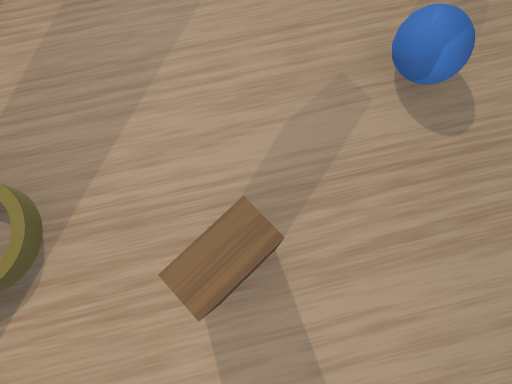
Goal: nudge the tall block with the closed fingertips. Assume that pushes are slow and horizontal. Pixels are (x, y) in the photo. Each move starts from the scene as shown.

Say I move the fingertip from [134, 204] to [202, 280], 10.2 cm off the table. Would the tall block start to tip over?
Yes.

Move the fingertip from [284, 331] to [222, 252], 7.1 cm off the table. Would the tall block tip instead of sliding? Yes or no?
Yes
